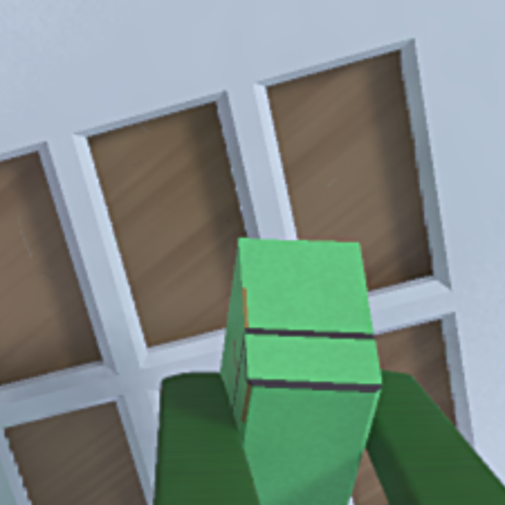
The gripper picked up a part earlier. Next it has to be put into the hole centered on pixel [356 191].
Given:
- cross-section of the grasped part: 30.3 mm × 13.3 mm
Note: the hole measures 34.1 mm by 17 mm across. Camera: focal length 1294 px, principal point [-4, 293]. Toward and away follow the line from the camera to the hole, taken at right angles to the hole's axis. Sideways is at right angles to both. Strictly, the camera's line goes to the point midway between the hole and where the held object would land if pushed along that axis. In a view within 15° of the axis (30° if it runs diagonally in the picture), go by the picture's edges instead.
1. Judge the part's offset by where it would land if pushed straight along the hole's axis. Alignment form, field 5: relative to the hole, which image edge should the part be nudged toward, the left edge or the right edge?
Right edge

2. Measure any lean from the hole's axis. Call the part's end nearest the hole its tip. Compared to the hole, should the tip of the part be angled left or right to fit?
Left.

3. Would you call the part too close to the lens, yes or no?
No

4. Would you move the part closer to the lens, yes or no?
Yes

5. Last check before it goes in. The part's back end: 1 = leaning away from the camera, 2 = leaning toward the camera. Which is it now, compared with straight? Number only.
1

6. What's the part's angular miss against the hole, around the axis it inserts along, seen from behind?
16 degrees clockwise

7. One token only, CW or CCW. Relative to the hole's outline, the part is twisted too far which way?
CW

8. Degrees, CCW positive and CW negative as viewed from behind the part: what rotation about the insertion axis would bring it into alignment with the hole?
16°
